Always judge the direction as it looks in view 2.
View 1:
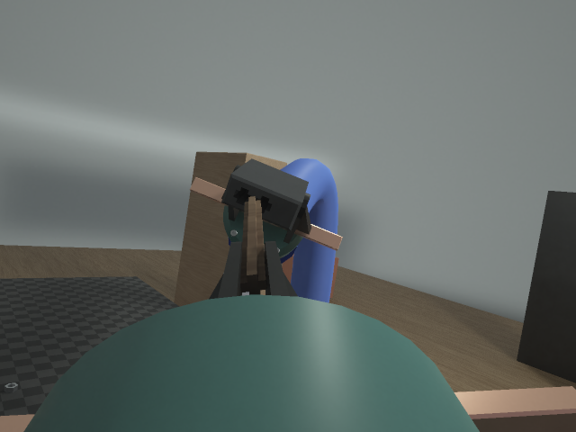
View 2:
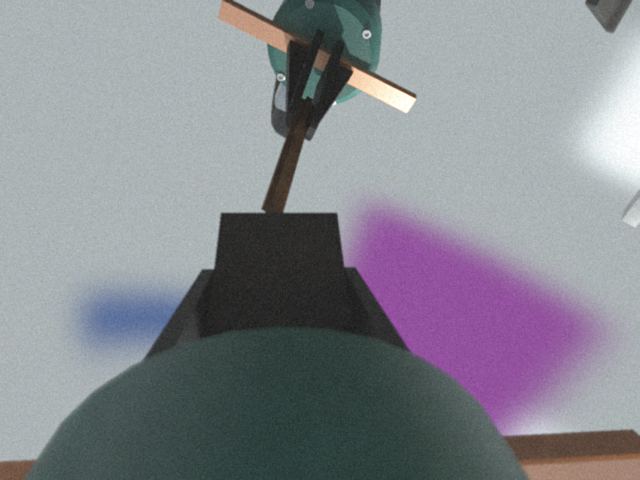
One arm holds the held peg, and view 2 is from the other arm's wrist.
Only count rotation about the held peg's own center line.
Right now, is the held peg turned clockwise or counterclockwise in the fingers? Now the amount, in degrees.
7° clockwise
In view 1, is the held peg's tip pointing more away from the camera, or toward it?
Away
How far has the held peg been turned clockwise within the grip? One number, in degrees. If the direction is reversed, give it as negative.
7
